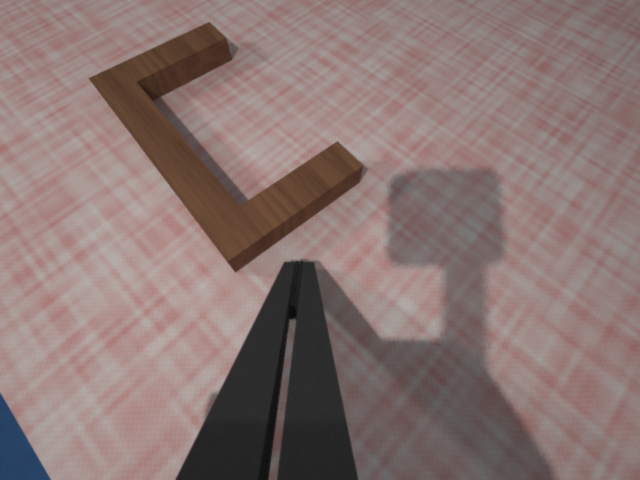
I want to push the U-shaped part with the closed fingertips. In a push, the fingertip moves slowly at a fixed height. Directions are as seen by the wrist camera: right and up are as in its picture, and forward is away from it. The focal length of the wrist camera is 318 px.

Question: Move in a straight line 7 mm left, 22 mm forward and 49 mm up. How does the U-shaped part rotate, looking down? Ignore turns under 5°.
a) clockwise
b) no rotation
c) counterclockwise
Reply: c

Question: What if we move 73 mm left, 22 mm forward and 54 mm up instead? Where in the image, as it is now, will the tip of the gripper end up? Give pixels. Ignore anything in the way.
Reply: (173, 168)
